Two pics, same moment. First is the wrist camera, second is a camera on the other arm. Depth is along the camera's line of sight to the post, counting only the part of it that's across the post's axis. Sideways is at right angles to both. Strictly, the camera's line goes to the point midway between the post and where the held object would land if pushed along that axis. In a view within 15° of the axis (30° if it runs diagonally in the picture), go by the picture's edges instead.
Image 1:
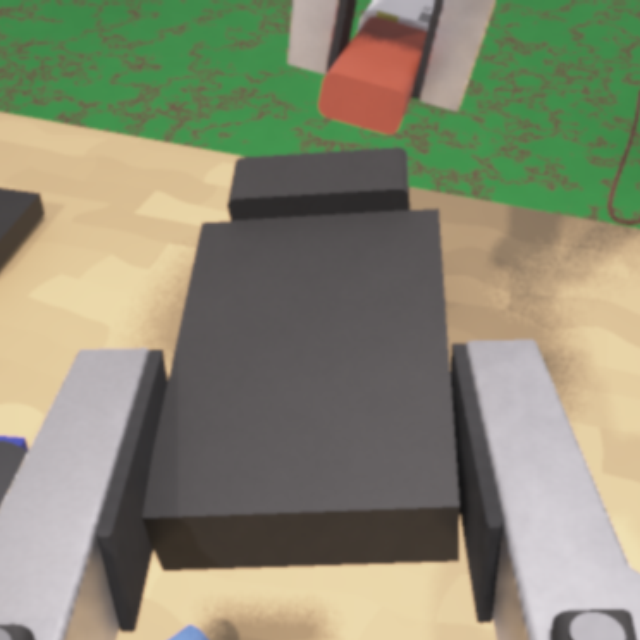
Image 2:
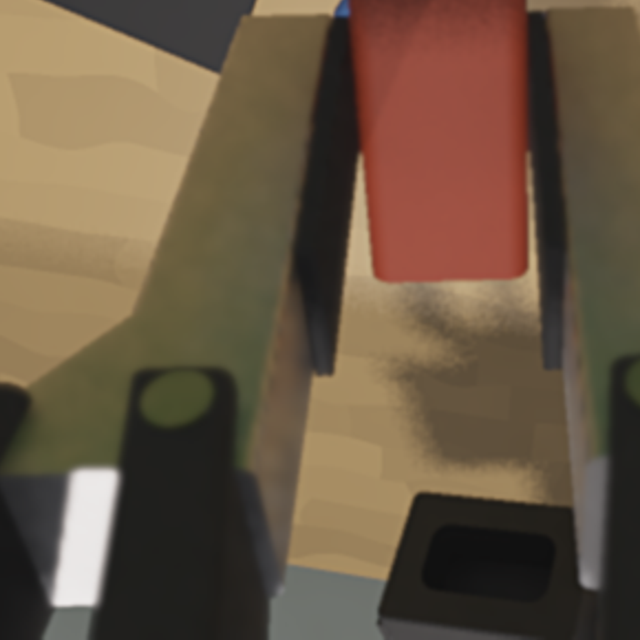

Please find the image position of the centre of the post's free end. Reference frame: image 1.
[361, 104]
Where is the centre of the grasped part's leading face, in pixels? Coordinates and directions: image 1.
[326, 202]
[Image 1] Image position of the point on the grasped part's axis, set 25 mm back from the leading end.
[319, 302]
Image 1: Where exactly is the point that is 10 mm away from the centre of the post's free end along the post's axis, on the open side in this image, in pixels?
[352, 118]
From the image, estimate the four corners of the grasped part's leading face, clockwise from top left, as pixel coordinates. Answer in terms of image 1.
[233, 156], [406, 145], [412, 243], [254, 252]
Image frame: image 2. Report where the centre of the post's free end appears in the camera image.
[451, 256]
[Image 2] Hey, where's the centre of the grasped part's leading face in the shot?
[488, 562]
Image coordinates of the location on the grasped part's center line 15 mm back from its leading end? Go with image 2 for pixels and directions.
[510, 614]
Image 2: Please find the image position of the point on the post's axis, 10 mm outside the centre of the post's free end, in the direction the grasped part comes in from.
[454, 324]
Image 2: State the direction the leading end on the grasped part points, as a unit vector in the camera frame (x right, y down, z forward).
[-0.21, -0.74, -0.63]
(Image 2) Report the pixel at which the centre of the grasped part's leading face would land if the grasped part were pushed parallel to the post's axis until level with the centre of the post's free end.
[477, 255]
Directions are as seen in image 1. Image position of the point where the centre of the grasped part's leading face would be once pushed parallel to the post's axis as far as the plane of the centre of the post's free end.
[375, 108]
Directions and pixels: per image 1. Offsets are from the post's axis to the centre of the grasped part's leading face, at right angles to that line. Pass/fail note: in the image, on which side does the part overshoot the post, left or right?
Right
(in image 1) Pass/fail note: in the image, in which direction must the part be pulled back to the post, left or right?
Left
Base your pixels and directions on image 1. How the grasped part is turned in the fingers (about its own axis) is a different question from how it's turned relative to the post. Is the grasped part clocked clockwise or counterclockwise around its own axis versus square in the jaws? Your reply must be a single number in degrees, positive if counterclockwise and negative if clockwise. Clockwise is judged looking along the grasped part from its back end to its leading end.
4
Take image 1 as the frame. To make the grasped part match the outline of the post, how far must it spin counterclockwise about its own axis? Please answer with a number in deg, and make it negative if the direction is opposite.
-16
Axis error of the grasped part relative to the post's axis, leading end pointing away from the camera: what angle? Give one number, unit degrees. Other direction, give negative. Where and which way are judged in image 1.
-8
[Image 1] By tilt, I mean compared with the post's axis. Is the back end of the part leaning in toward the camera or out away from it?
away
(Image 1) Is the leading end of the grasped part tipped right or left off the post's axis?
Left
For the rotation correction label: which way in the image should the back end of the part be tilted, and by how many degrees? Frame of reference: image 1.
Left, 14°
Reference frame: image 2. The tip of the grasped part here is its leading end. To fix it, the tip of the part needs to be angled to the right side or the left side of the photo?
It needs to be angled to the right side.
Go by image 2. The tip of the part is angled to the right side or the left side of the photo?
It is angled to the left side.
